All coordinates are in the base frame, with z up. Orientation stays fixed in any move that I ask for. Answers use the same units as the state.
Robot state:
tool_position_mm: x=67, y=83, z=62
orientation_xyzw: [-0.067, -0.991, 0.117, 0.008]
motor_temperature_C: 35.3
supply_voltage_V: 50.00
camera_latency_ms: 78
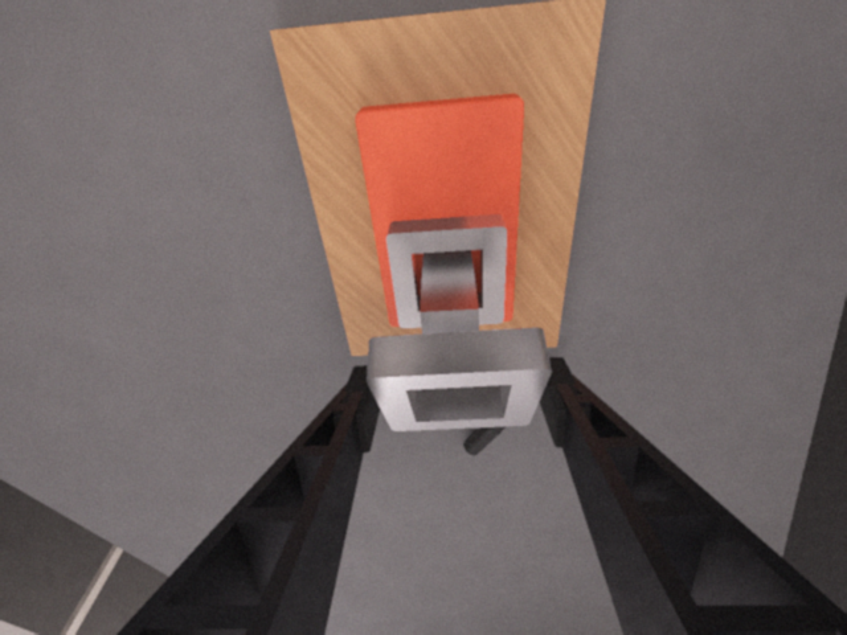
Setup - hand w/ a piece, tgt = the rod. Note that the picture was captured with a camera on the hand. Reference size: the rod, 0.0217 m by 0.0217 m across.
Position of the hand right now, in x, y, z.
x=67, y=83, z=62
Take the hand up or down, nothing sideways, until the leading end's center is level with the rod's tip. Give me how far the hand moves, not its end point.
x=0, y=0, z=-21
